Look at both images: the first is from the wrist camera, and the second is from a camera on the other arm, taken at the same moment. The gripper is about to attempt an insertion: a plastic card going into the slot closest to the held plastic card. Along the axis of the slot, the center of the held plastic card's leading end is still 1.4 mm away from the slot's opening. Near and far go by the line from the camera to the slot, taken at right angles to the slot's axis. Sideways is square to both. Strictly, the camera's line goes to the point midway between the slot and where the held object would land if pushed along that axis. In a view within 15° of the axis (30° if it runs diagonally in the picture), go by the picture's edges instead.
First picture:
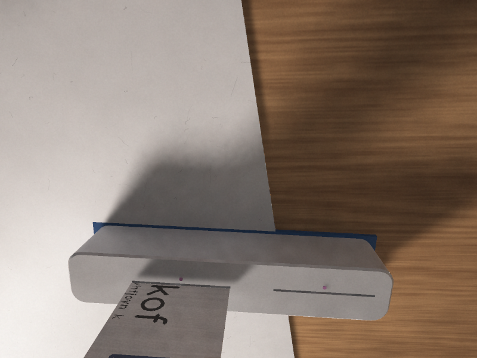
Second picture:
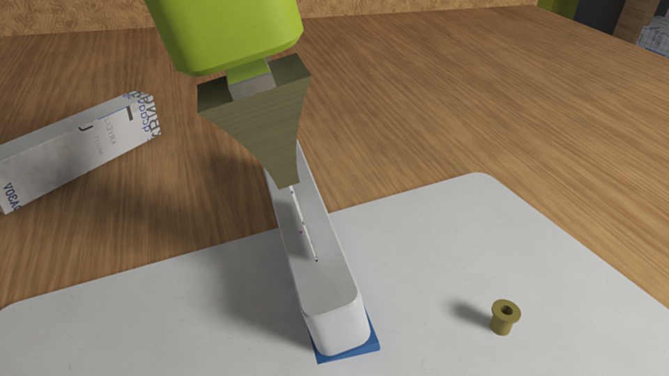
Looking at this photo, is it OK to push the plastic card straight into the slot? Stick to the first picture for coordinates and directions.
Yes. It's lined up and straight, so slide it straight in.
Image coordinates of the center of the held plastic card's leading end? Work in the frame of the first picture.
[180, 286]
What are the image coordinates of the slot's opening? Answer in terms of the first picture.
[181, 284]
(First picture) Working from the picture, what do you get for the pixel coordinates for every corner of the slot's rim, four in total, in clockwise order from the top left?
[134, 280], [228, 286], [228, 288], [134, 282]
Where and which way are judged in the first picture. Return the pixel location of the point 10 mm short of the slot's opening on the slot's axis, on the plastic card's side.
[176, 295]
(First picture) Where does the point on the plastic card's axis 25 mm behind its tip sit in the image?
[168, 316]
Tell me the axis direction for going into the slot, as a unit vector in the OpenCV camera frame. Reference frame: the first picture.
[0.05, -0.27, 0.96]
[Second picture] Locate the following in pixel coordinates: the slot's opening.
[306, 230]
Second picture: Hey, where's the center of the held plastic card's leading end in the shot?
[306, 229]
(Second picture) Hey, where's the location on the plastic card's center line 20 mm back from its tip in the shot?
[297, 205]
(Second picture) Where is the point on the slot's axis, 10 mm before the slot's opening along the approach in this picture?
[302, 219]
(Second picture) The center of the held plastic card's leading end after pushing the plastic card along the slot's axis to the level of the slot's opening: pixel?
[306, 230]
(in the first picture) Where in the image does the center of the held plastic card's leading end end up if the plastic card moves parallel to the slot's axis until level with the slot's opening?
[180, 284]
